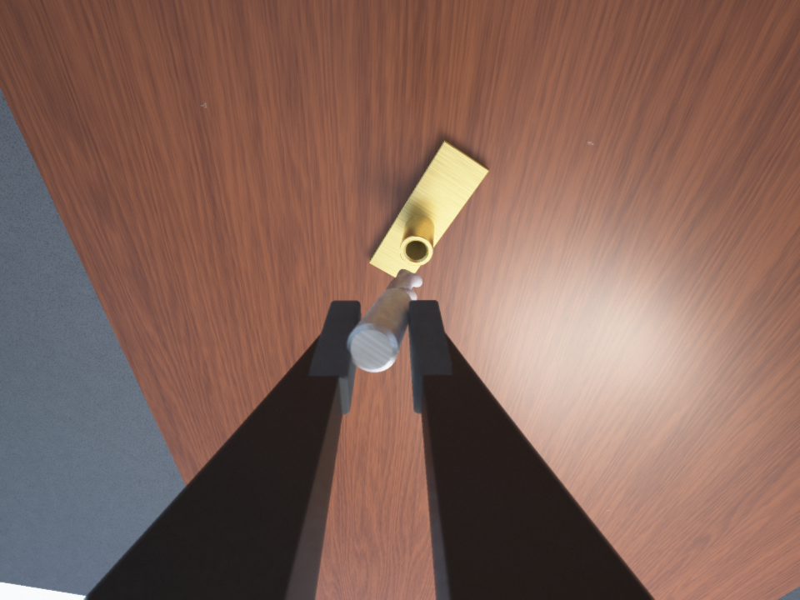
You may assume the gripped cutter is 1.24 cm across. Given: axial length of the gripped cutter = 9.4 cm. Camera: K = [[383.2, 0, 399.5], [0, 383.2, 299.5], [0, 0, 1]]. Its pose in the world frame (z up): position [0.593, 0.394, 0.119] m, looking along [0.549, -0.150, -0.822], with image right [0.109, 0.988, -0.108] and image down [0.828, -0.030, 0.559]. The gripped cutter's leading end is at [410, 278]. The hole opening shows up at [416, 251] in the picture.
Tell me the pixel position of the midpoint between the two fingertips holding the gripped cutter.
[384, 316]
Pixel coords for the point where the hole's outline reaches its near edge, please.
[417, 241]
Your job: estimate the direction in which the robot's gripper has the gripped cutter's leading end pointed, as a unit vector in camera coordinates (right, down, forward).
[0.12, -0.24, 0.96]
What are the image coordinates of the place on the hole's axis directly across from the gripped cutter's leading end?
[408, 295]
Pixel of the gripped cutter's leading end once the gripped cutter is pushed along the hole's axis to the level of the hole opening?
[417, 236]
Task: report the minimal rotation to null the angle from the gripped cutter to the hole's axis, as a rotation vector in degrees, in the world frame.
[1, 20, 0]
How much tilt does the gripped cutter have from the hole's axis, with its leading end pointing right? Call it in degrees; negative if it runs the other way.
4
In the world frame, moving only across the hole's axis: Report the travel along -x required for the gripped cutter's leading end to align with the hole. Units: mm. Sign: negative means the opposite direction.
-9.6
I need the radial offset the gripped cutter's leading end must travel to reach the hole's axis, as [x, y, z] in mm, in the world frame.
[9.6, -1.4, 0.0]
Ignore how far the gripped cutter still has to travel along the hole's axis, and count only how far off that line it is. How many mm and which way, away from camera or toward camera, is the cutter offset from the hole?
9.7 mm toward the camera.
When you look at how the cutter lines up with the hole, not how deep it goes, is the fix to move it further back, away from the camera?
Yes
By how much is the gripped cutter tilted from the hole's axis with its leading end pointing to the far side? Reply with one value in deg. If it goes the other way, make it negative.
20
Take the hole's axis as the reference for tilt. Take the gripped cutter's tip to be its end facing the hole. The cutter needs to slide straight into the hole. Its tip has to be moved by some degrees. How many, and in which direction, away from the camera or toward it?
20 degrees, toward the camera.
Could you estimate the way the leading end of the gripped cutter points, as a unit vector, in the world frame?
[0.35, -0.02, -0.94]
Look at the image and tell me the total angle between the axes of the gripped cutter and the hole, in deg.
20 degrees
